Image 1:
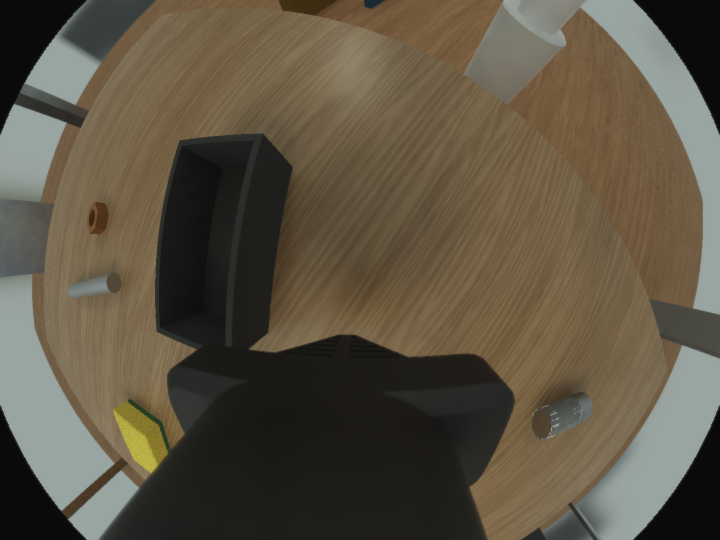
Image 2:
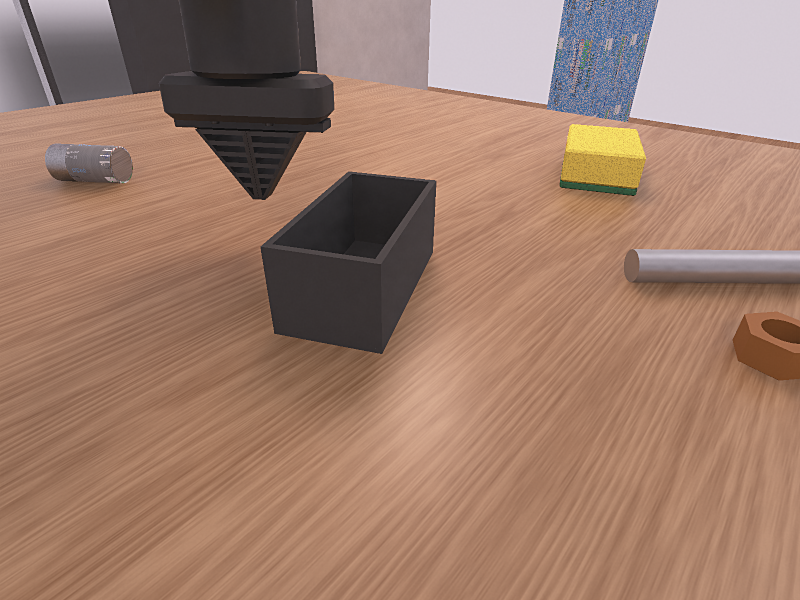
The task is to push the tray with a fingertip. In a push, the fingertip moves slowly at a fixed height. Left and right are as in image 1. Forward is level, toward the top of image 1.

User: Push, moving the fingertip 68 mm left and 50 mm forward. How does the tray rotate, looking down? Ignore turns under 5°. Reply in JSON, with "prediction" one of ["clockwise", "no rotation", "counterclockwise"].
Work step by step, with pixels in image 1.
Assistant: The push goes from [347, 345] to [227, 252].
In image 1, it goes mostly left.
The center of mass is at [223, 243]. Projected to the push's height, it's at [211, 243].
The push's line passes through the center of mass.
Pushing left, through the center of mass, slides it with almost no turn.
Answer: {"prediction": "no rotation"}

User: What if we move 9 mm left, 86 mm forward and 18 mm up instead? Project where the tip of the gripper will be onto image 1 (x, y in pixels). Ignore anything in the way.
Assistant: [322, 168]
